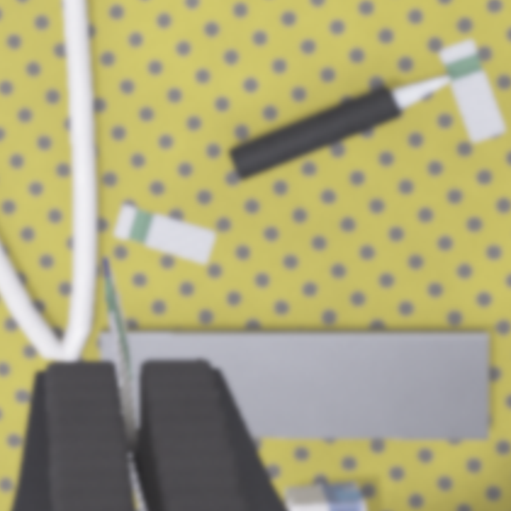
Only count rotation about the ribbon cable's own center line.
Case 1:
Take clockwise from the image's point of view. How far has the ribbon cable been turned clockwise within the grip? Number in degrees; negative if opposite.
-13
